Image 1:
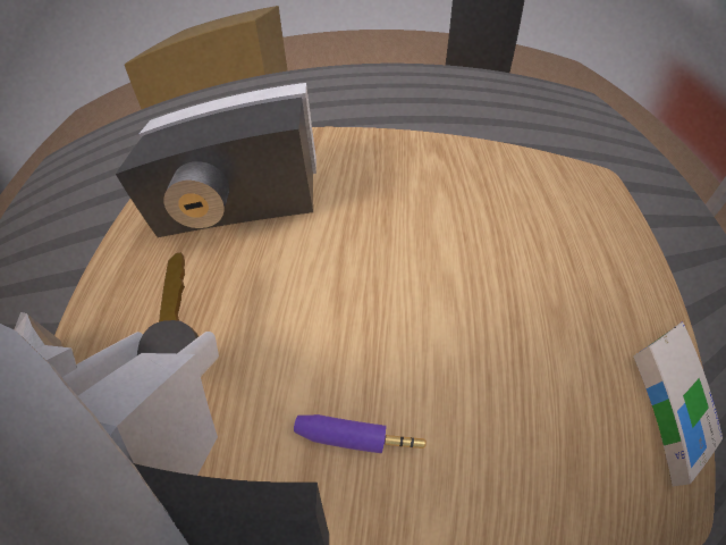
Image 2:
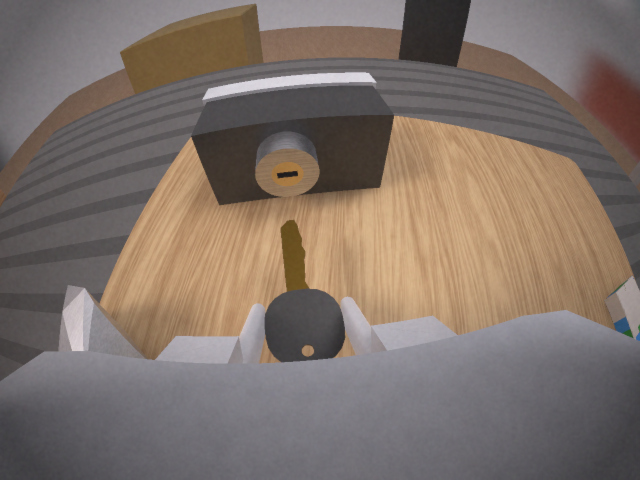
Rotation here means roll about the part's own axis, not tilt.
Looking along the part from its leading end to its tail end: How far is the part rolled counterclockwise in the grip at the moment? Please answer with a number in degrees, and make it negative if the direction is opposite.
-0.1
